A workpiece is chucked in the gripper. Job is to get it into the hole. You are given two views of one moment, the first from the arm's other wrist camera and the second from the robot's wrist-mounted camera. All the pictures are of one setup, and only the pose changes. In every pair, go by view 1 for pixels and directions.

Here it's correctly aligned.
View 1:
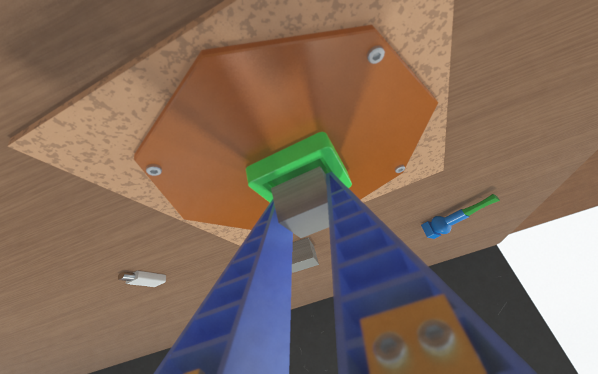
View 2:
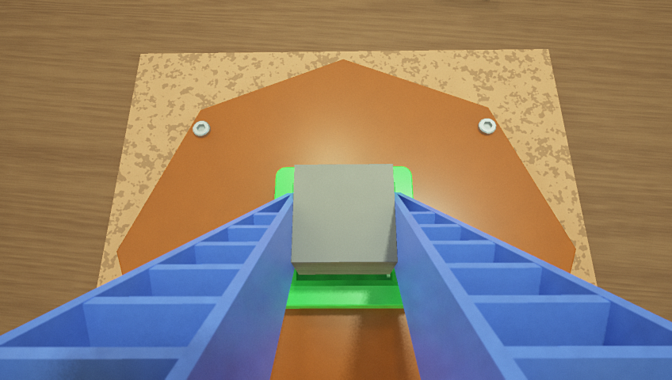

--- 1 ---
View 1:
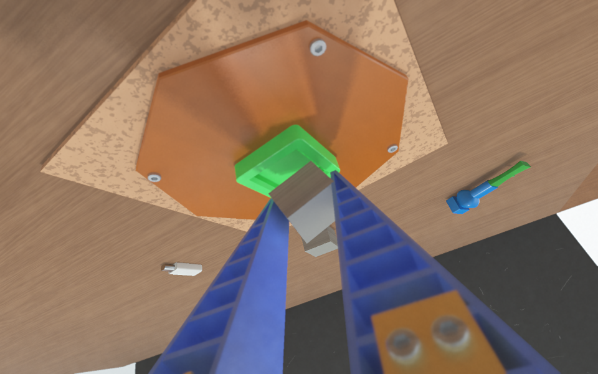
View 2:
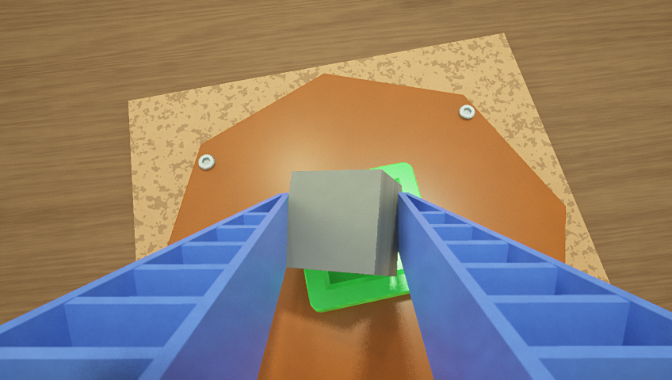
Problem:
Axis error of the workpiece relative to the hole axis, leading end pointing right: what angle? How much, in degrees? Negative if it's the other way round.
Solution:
-21
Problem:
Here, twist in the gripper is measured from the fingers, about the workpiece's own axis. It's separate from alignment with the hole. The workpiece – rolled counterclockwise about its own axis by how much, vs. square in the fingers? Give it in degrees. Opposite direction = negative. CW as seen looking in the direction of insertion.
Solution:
-6
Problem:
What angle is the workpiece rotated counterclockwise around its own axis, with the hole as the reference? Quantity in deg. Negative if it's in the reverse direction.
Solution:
-19
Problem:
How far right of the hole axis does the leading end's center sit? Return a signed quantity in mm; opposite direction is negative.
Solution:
+2.2
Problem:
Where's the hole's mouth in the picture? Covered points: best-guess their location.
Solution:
[290, 176]
